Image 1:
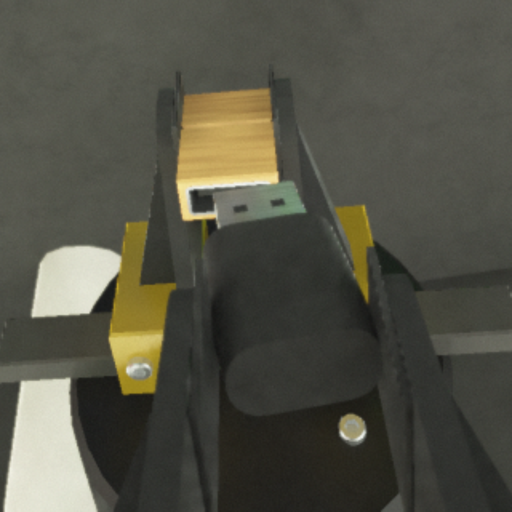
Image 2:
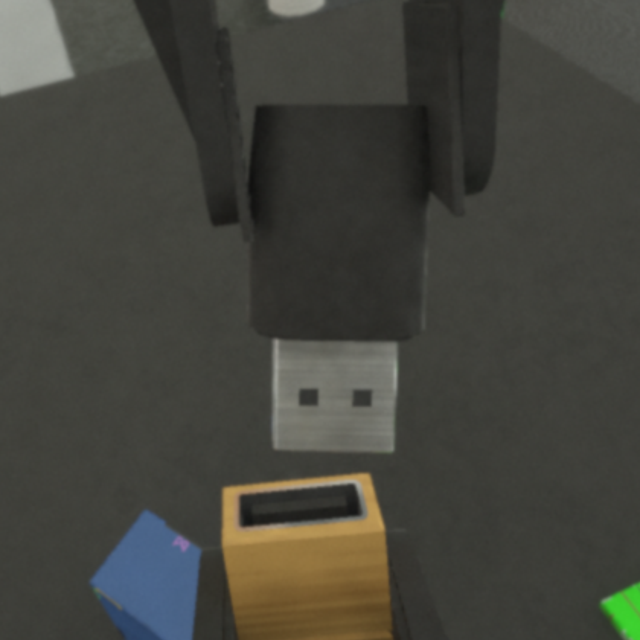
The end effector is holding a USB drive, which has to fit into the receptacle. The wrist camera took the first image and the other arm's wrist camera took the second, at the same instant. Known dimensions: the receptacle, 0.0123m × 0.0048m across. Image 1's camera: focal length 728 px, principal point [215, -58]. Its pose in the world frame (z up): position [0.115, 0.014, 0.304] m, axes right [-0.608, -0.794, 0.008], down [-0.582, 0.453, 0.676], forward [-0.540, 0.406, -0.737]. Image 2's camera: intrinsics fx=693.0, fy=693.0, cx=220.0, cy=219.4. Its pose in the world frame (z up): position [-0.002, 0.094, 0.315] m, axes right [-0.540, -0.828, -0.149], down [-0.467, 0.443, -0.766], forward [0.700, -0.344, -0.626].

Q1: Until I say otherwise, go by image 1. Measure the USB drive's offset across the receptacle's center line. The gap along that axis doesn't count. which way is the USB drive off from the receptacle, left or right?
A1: right

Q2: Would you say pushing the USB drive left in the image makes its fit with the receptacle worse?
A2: No

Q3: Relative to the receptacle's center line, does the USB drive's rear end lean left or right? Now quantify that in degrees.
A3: right, 6.8°

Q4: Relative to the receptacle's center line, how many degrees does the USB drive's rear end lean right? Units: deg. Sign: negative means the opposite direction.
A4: +6.8

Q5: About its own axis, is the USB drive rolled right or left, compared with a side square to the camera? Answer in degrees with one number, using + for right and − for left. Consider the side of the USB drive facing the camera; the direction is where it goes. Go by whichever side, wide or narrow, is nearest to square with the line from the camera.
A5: +8.9

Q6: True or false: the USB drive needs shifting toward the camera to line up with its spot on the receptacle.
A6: False

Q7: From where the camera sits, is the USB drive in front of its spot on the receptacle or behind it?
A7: in front

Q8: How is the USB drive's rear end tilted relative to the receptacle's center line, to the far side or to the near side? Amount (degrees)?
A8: near side, 12.9°

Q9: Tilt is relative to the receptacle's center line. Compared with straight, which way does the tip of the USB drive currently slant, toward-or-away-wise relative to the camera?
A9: Away from the camera
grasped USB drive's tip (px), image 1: [254, 199]
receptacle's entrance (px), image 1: [229, 198]
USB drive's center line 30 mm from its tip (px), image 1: [296, 342]
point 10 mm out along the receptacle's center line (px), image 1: [229, 248]
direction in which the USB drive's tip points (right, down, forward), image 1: [-0.10, -0.16, 0.98]
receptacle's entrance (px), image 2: [298, 505]
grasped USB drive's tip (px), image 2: [331, 442]
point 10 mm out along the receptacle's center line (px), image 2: [288, 421]
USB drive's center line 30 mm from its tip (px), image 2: [338, 150]
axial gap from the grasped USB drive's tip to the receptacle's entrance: 4.5 mm
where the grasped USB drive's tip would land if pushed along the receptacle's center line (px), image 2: [334, 478]
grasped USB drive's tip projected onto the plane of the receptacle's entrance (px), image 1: [253, 178]

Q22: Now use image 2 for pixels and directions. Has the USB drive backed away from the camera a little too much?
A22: Yes
